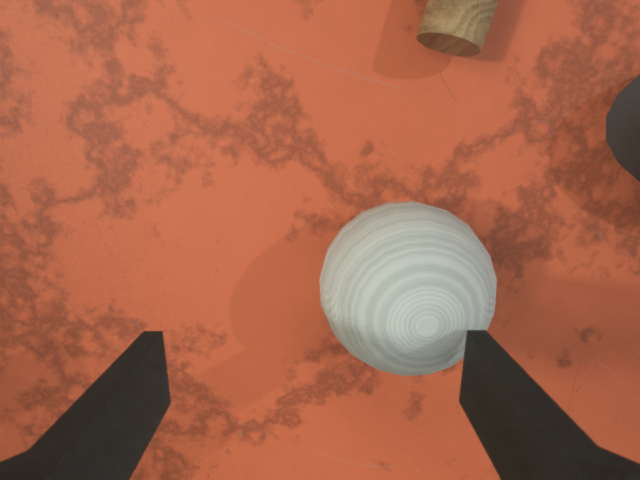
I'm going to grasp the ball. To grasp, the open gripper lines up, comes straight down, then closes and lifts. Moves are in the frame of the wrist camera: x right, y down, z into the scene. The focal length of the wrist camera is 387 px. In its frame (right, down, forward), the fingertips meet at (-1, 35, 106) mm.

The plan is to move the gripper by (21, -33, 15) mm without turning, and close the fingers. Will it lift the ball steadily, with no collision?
Yes

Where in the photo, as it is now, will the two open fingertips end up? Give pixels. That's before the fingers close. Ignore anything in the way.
(254, 247) and (511, 247)
